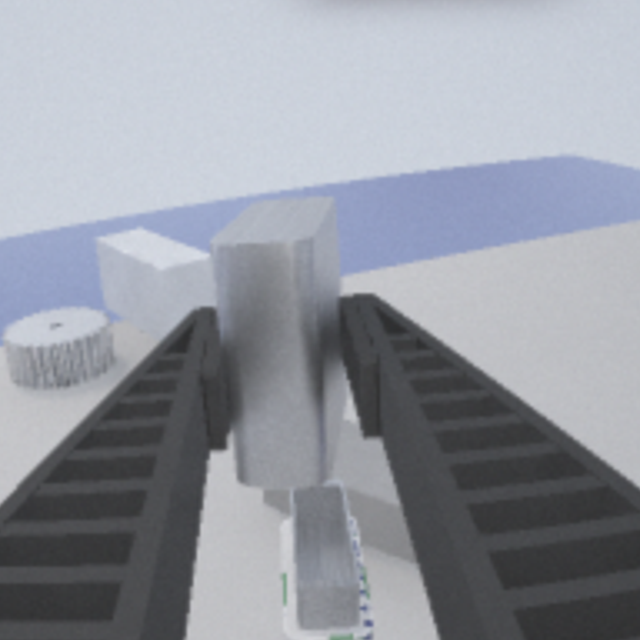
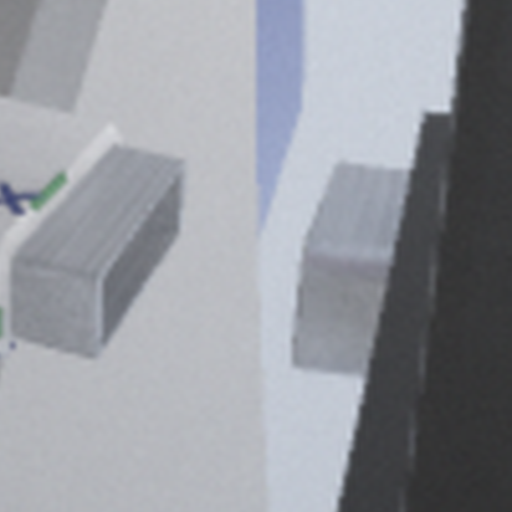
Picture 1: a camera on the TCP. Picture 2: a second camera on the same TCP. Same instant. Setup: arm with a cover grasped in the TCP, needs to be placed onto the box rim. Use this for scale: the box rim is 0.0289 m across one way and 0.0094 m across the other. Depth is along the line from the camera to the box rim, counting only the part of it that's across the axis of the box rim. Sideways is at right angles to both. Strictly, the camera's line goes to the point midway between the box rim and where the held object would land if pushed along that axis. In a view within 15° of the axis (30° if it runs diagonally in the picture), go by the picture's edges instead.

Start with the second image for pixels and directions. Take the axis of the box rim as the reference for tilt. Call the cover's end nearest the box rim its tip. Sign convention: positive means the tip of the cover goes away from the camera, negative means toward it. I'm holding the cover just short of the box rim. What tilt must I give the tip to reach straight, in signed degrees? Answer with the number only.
2

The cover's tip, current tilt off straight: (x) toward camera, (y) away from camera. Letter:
x

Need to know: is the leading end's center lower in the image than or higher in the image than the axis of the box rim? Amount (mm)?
higher, 3.2 mm

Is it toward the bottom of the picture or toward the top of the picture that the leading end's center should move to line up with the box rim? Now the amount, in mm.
down, 3.2 mm

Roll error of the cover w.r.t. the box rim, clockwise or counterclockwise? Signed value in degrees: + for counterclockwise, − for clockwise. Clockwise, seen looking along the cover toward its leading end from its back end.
-11

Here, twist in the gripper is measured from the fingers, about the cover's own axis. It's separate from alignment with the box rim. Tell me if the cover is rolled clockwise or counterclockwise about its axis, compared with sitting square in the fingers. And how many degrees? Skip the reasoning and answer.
clockwise, 11°

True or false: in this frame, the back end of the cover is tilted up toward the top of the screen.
True

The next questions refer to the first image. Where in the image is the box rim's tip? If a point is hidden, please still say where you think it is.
(322, 528)

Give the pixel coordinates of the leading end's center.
(297, 434)

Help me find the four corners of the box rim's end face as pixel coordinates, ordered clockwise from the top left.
(289, 482), (343, 478), (361, 585), (295, 589)

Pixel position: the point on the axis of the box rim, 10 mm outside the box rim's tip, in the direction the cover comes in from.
(320, 475)

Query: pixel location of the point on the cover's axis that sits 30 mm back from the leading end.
(280, 234)

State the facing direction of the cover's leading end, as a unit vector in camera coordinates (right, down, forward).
[0.10, 0.94, 0.32]

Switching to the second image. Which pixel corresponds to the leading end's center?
(316, 255)

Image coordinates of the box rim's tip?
(144, 252)

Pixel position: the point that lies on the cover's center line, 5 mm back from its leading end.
(368, 262)

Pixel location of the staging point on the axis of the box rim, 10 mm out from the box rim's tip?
(244, 274)

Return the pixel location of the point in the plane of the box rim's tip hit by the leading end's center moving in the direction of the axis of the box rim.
(150, 220)

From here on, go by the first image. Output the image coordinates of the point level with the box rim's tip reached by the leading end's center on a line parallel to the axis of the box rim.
(302, 525)
